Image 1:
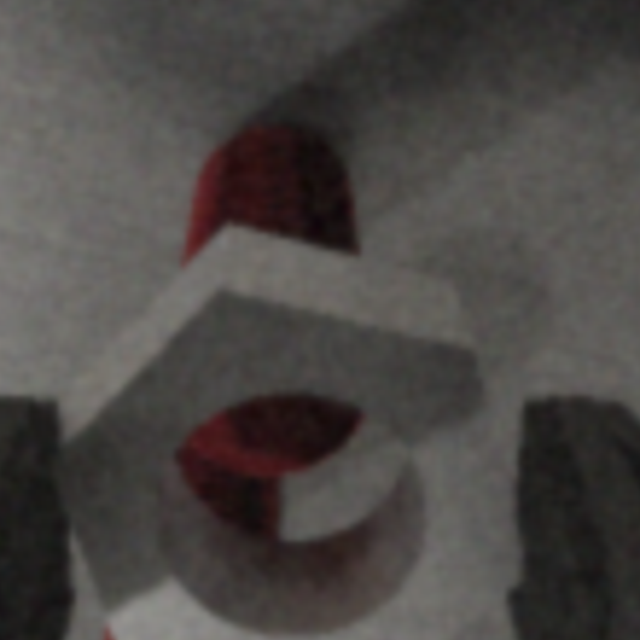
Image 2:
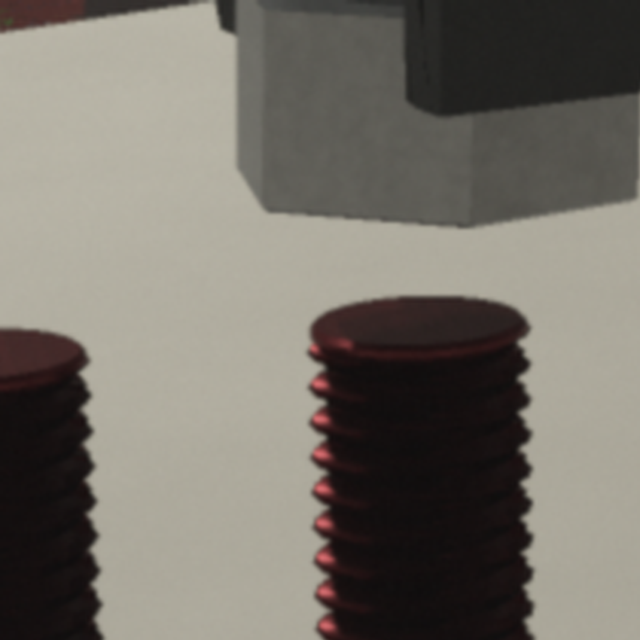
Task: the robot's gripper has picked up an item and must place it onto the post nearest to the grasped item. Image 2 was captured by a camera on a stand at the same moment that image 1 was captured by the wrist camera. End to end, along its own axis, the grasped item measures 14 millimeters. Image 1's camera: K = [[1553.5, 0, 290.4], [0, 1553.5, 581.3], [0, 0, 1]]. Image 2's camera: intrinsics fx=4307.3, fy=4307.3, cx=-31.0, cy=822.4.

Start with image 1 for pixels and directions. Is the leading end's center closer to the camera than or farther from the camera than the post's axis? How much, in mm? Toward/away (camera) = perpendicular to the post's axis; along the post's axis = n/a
0.7 mm closer

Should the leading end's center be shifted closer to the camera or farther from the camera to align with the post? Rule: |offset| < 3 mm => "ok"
ok

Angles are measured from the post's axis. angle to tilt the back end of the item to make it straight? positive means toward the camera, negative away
-2°

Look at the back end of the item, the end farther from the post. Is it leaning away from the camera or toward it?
Toward it

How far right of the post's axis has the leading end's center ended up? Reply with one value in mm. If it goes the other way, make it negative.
1.6

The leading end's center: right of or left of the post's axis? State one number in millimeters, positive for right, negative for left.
1.6

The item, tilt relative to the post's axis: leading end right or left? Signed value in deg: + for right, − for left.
0
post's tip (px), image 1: [268, 384]
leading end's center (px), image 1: [290, 432]
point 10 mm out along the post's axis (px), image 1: [267, 443]
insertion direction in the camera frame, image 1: [0.00, -0.50, 0.86]
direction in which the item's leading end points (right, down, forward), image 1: [0.00, -0.47, 0.88]
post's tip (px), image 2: [417, 319]
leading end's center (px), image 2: [432, 185]
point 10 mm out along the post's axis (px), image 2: [414, 178]
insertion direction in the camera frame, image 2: [0.06, 0.94, 0.34]
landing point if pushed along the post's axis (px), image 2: [435, 322]
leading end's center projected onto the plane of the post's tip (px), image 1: [290, 376]
